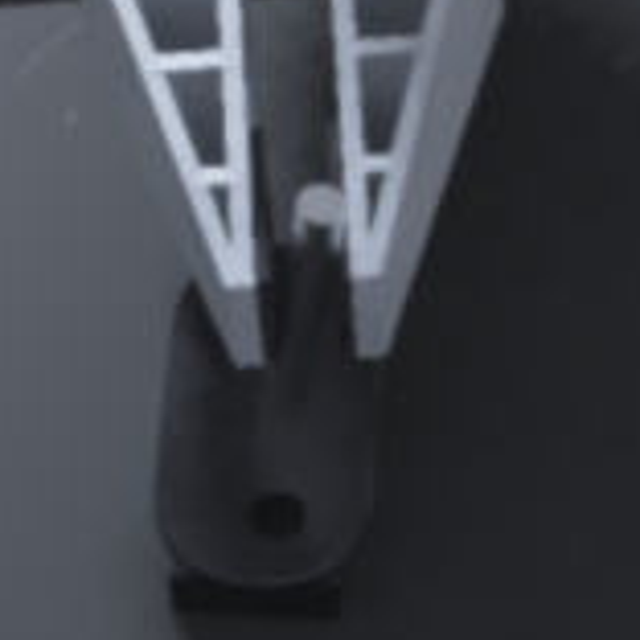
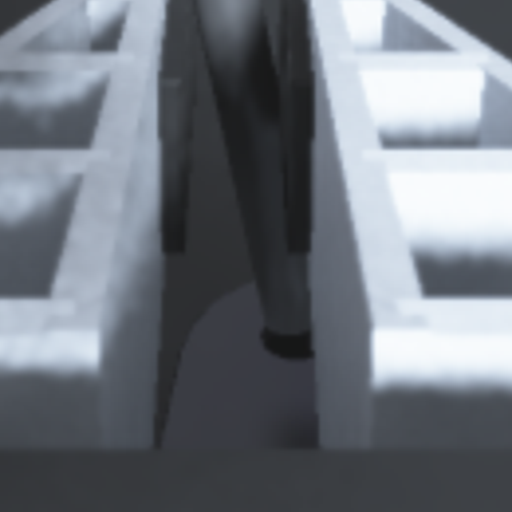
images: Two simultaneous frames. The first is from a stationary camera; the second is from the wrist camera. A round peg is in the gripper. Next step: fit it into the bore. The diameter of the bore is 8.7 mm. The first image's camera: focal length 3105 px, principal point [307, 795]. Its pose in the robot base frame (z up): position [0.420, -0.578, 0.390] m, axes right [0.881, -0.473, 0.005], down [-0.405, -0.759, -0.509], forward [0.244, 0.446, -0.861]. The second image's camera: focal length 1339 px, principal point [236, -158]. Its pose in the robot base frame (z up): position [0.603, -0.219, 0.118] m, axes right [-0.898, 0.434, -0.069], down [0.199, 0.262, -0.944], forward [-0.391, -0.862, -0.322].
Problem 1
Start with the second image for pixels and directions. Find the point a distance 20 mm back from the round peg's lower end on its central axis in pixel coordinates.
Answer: [261, 159]

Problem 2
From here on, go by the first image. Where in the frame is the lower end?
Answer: [276, 441]

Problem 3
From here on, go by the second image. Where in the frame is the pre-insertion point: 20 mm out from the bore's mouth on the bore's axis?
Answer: [287, 188]

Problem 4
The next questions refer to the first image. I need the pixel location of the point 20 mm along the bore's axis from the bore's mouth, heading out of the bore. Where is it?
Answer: [277, 433]

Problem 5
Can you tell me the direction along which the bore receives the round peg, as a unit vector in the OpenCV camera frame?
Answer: [0.00, 0.51, 0.86]

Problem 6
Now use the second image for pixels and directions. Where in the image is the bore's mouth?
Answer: [297, 334]

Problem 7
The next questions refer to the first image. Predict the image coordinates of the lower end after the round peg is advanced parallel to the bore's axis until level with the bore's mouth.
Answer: [277, 476]

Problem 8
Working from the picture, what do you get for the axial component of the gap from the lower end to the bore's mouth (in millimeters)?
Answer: 9 mm

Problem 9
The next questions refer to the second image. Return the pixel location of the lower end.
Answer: [294, 313]

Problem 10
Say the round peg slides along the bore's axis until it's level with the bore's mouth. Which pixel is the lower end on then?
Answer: [298, 377]

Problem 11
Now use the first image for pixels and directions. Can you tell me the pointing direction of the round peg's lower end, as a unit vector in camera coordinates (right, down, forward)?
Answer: [-0.12, 0.51, 0.85]

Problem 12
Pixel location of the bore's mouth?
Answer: [277, 515]

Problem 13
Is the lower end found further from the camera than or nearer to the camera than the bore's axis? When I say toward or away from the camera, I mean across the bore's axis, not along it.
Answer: Further

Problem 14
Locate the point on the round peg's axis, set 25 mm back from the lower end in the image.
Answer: [297, 334]

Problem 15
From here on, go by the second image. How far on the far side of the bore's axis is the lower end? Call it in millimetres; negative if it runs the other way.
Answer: -7

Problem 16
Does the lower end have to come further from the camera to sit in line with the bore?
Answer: Yes

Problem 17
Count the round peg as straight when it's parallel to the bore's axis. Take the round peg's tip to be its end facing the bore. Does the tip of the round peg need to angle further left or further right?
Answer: Further left

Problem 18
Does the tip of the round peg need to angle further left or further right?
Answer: Further left
